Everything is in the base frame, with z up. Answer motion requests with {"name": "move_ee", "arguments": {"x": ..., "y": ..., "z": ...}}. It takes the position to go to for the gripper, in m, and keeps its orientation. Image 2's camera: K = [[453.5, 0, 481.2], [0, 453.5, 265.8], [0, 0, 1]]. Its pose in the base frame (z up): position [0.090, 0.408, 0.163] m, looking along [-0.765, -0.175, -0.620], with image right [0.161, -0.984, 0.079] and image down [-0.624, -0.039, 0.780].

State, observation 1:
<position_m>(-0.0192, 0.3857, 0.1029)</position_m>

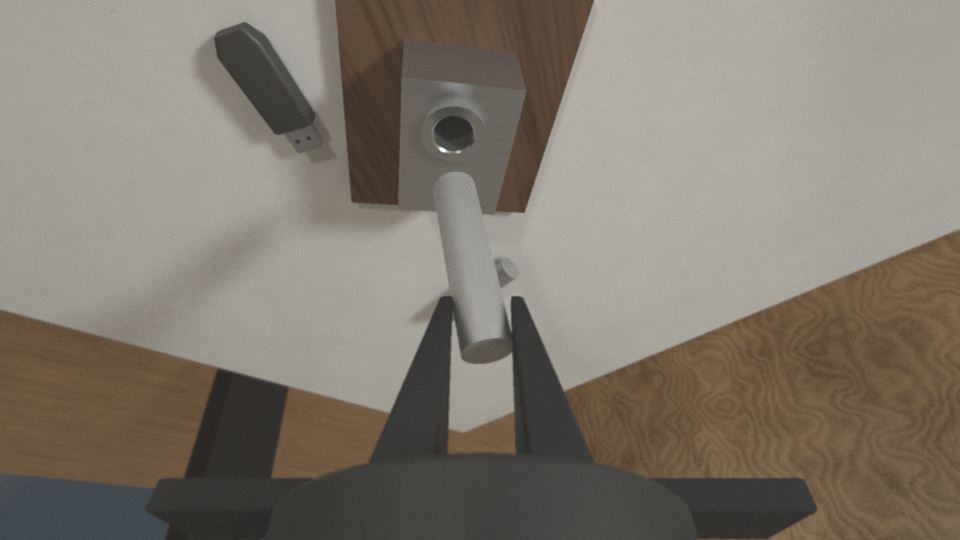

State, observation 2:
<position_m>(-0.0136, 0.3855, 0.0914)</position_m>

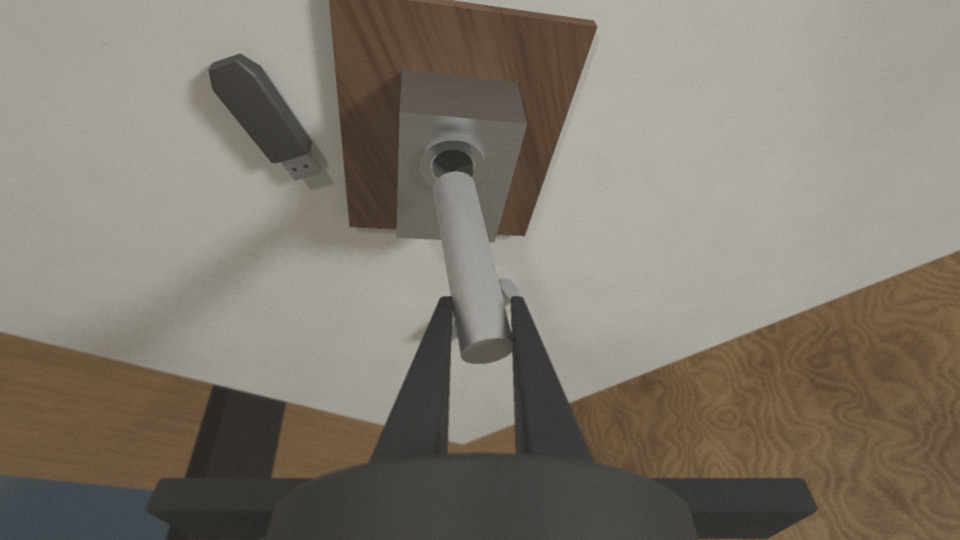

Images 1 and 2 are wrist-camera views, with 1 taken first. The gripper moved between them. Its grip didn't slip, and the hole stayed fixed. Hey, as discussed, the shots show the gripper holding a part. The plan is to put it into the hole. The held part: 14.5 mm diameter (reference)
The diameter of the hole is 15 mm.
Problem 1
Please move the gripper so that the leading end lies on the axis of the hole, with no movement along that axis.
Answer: {"name": "move_ee", "arguments": {"x": -0.0136, "y": 0.3855, "z": 0.0914}}
